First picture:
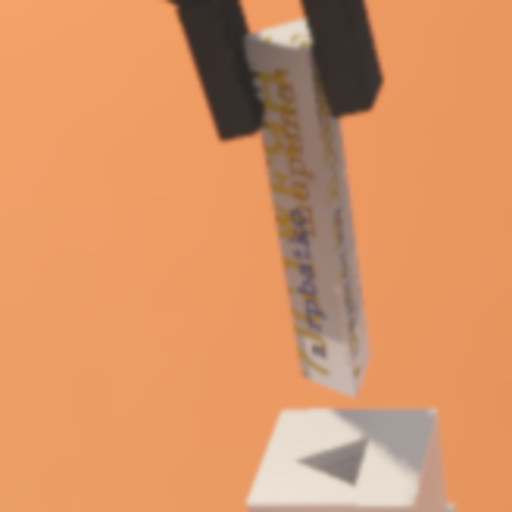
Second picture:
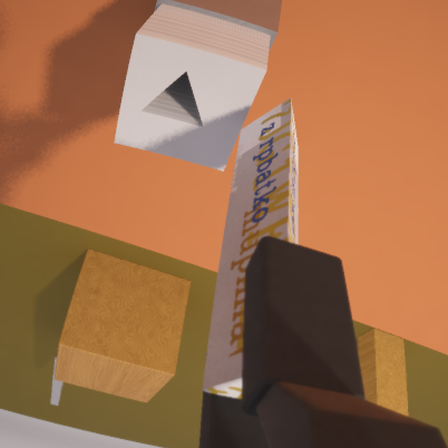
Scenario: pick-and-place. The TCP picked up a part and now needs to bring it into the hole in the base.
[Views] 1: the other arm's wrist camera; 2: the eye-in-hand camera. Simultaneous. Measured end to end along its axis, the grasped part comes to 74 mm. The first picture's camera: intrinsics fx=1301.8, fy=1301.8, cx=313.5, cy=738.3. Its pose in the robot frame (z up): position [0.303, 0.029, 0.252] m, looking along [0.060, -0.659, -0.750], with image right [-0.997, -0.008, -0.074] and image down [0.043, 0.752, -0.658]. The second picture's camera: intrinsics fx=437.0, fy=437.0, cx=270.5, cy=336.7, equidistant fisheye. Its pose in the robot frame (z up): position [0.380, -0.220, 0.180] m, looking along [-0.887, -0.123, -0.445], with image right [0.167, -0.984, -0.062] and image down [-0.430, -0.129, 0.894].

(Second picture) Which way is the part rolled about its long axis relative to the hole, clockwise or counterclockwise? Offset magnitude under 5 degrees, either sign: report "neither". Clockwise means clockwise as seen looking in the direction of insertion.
neither

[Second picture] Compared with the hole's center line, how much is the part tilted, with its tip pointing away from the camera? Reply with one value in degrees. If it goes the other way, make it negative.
-1

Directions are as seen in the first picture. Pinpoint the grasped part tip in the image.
(343, 378)

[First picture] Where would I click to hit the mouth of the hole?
(339, 460)

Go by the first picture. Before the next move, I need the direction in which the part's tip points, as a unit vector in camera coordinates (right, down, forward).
[0.14, 0.66, 0.74]

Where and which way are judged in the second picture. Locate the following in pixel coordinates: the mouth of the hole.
(176, 103)

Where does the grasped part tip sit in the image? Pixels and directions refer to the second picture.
(276, 125)

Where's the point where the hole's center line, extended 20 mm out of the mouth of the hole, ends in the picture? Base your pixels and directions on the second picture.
(160, 144)

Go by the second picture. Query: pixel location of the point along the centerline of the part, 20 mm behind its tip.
(273, 170)

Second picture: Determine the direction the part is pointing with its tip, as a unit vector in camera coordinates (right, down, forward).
[0.04, -0.86, 0.50]

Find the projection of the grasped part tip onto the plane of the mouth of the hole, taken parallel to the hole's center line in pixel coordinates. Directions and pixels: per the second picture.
(276, 120)

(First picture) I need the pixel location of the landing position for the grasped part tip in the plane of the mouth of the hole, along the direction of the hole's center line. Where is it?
(344, 389)

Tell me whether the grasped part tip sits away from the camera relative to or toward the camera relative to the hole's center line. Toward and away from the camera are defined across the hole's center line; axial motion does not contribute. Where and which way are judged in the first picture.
away
